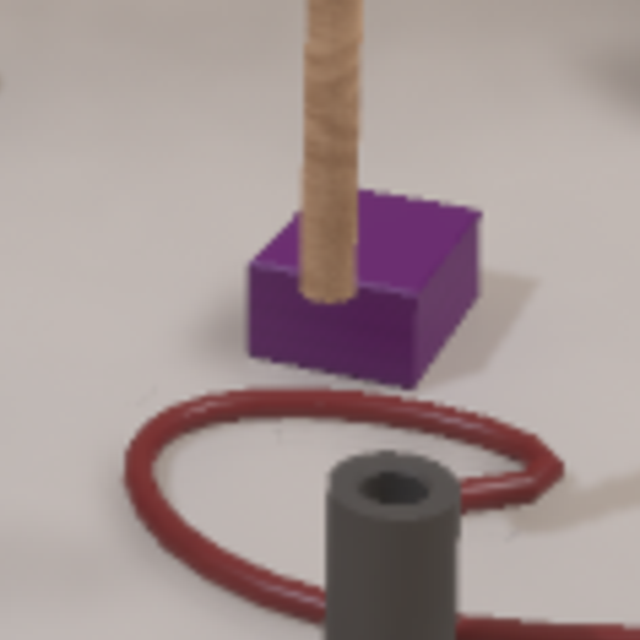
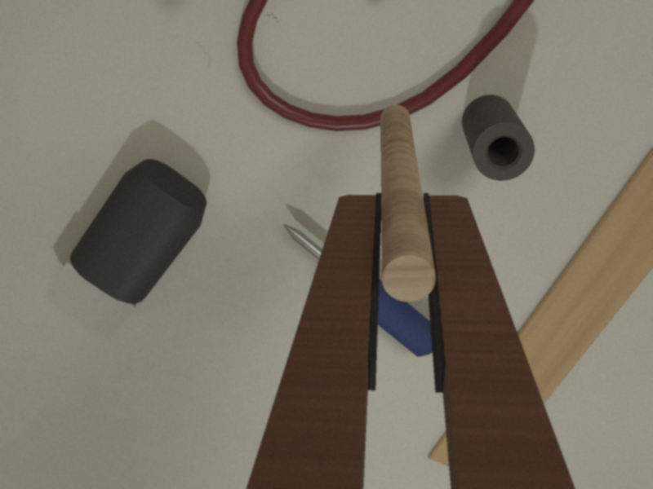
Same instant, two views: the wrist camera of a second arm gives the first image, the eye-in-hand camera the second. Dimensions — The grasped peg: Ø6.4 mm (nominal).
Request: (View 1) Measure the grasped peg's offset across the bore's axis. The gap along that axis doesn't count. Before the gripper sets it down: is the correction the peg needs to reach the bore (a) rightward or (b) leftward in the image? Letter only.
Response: a
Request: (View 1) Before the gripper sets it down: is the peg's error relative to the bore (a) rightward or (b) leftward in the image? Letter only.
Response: b
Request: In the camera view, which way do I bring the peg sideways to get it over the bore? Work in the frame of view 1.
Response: To the right
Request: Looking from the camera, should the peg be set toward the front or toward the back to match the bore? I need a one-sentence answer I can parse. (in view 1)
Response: It should be set toward the front.
